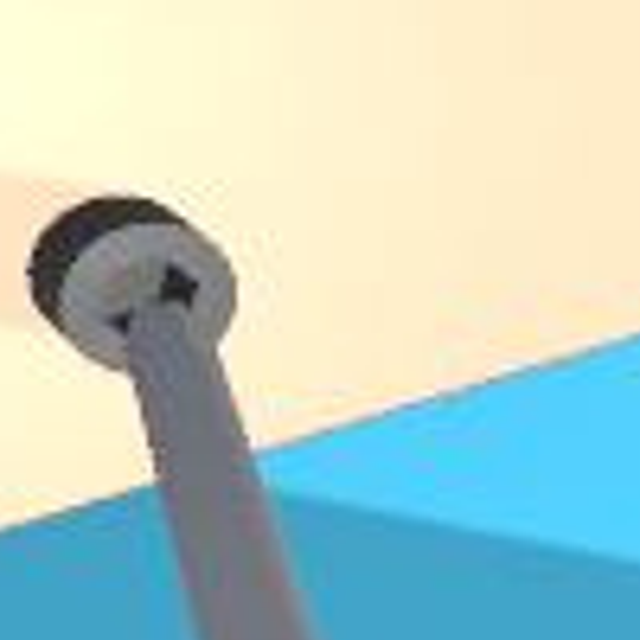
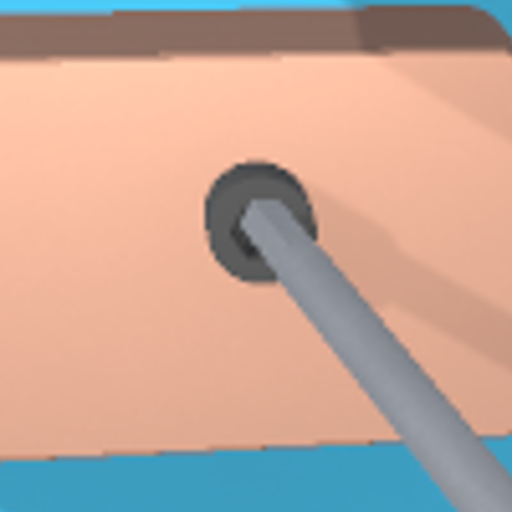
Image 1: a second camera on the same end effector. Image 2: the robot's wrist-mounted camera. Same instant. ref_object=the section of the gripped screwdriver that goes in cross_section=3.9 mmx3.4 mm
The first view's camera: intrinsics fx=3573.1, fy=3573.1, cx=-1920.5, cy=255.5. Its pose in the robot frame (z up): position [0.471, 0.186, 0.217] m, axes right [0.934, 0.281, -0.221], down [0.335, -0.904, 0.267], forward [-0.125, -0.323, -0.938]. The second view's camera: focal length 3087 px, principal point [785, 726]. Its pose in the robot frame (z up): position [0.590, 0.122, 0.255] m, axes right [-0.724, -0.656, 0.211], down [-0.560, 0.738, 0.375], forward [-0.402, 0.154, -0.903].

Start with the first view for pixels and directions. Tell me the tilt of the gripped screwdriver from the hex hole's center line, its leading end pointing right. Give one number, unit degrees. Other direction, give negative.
13.0

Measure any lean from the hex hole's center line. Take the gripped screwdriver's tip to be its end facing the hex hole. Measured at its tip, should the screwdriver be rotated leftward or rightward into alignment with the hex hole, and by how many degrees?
Leftward, 13.0°

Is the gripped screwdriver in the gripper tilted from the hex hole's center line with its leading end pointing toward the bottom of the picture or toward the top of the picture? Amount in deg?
1.1° down

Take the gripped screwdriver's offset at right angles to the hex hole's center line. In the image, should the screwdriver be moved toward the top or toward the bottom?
Top

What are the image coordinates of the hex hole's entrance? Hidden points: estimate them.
[148, 300]

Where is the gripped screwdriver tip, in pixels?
[165, 335]

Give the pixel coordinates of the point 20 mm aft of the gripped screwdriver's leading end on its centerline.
[198, 445]

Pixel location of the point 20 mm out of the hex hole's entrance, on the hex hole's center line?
[291, 424]

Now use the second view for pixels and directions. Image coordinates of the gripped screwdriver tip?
[264, 220]

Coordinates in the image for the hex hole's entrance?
[262, 231]

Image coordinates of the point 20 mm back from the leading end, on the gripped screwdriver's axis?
[341, 315]

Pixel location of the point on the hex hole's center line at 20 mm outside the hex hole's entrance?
[278, 298]

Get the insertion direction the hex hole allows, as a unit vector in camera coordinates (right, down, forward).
[-0.21, -0.38, 0.90]

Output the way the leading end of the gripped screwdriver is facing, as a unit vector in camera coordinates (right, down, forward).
[-0.40, -0.46, 0.80]

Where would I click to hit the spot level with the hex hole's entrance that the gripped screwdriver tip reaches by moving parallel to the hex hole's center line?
[263, 214]

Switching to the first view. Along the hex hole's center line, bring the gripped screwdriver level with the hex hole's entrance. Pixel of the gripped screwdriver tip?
[152, 323]

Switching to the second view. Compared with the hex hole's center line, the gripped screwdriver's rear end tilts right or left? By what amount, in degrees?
11.2° right

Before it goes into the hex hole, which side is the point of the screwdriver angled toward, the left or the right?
It's angled toward the left.
